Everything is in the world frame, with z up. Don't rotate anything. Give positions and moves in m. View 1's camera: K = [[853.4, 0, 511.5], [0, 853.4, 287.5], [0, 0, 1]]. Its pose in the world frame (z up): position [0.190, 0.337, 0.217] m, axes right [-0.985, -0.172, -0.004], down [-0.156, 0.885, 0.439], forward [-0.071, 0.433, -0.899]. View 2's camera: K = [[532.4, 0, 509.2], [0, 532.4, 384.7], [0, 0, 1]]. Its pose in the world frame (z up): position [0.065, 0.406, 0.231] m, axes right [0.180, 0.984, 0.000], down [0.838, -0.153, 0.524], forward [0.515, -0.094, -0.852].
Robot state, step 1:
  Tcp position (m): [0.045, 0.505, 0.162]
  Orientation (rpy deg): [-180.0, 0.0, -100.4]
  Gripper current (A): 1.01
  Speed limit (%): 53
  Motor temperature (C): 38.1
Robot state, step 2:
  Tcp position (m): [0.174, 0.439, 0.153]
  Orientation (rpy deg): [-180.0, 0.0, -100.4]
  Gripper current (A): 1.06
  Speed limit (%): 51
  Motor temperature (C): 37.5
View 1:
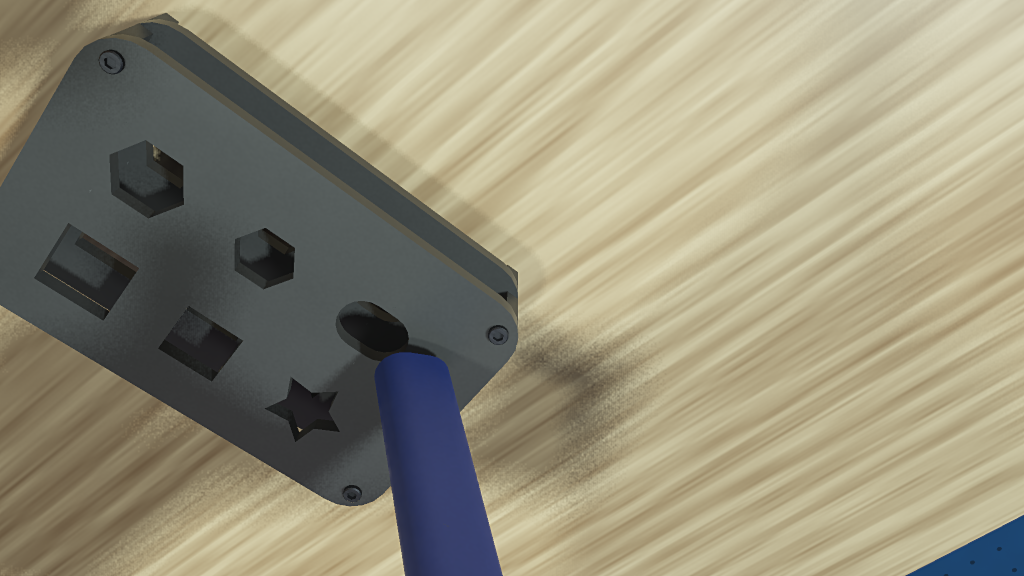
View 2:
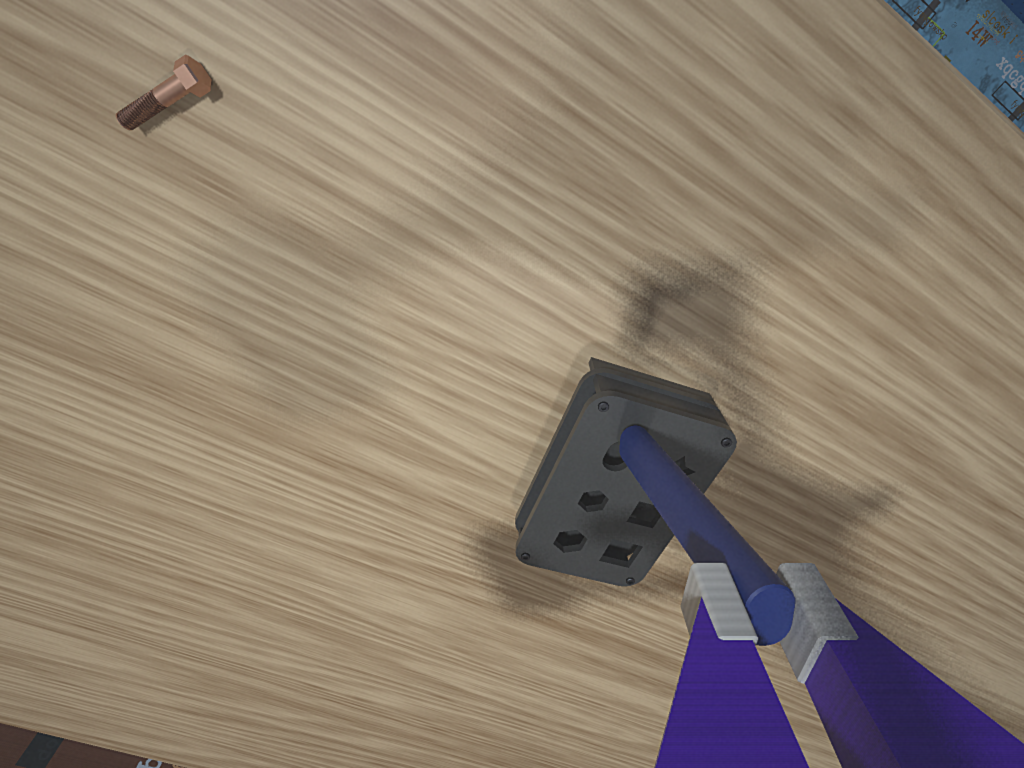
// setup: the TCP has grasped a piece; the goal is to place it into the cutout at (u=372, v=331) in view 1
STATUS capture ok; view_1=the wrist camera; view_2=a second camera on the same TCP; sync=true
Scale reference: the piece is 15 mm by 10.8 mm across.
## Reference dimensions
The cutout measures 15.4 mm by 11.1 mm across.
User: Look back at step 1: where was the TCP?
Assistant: [0.045, 0.505, 0.162]

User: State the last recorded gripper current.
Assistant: 1.06 A

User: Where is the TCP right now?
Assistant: [0.174, 0.439, 0.153]

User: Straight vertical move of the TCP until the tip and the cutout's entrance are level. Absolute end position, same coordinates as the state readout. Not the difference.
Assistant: [0.174, 0.439, 0.148]
